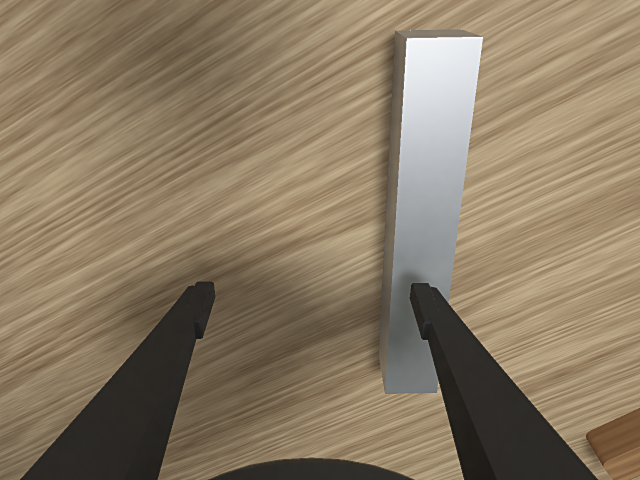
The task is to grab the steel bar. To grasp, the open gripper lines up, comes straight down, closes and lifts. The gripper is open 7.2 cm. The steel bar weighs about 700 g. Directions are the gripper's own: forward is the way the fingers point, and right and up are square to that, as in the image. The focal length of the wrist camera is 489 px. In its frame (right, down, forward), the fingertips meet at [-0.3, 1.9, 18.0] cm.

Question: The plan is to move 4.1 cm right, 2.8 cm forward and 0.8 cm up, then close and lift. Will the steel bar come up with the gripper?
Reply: Yes.

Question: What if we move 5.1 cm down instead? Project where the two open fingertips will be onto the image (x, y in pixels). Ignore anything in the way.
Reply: [225, 391] and [398, 391]

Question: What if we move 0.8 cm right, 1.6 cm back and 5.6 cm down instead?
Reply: [239, 431] and [422, 432]

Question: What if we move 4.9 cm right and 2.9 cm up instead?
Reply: [350, 220] and [560, 222]
